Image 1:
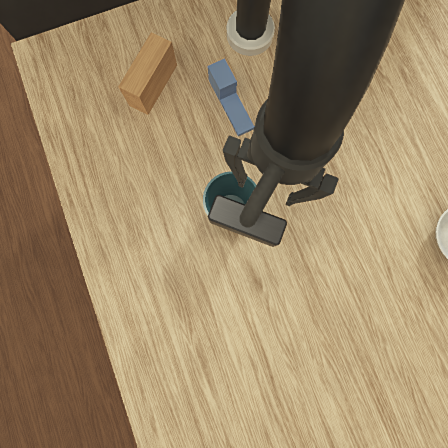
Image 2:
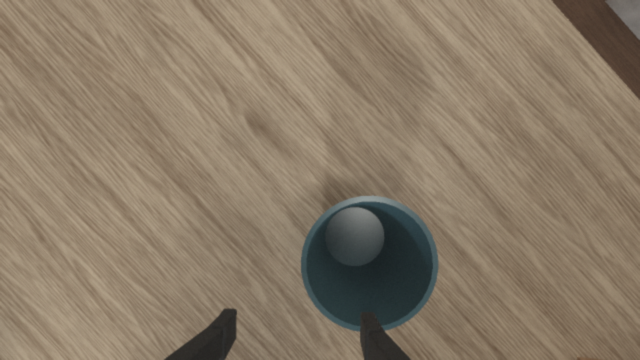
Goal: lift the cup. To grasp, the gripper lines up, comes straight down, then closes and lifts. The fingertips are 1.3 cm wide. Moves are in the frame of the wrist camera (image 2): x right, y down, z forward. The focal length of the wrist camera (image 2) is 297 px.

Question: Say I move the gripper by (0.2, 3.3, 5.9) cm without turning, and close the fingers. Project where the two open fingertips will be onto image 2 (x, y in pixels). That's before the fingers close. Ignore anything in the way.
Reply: (263, 330) and (351, 332)

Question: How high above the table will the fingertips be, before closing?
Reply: 6.6 cm

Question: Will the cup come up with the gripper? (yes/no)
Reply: no
